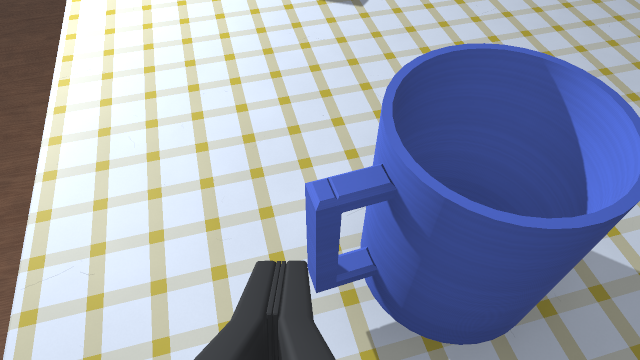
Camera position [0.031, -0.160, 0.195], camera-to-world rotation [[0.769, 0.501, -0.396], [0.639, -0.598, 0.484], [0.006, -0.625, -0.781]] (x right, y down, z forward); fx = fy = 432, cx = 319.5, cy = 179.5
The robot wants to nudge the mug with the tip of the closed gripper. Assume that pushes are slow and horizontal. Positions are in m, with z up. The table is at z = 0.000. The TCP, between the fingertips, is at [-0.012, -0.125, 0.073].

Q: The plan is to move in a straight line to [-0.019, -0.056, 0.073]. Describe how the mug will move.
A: It slides, and turns clockwise by about 30° (seen from above).

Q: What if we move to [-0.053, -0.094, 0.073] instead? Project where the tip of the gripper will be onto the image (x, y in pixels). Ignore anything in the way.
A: [257, 164]

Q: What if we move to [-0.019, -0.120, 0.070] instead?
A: [277, 271]

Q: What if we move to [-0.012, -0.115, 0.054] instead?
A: [305, 295]

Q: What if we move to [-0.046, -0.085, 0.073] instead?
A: [288, 159]

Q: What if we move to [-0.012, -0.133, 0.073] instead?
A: [264, 311]
